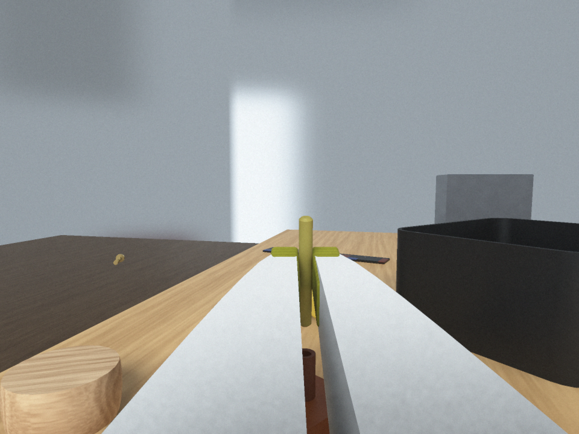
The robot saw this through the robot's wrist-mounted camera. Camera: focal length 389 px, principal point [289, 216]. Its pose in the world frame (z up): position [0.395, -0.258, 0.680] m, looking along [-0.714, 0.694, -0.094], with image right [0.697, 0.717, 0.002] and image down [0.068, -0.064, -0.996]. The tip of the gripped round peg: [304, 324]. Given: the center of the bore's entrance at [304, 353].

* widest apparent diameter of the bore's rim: 14 px
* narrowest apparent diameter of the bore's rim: 6 px
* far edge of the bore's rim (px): [304, 350]
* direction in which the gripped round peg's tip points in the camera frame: [0.01, 0.95, 0.31]
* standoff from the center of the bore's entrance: 10.5 mm
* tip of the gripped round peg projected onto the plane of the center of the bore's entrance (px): [304, 353]
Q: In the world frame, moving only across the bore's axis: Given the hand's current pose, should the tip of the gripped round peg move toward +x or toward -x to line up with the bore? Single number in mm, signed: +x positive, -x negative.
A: -0.2
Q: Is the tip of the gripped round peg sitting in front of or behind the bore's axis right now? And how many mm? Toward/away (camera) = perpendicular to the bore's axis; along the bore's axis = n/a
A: in front, 0.1 mm
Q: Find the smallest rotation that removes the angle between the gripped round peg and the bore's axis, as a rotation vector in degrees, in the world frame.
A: [-9, -9, 0]
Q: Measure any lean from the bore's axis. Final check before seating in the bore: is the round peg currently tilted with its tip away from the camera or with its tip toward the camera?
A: It is tilted with its tip 13° away from the camera.
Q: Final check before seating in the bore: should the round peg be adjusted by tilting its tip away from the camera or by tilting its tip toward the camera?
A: It should be adjusted by tilting its tip 13° toward the camera.
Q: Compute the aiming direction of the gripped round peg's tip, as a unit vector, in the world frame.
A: [-0.16, 0.16, -0.97]
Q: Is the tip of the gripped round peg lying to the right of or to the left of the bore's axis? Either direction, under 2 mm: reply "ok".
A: ok
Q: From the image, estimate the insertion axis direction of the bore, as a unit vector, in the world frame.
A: [0.00, 0.00, -1.00]
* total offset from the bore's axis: 0.2 mm
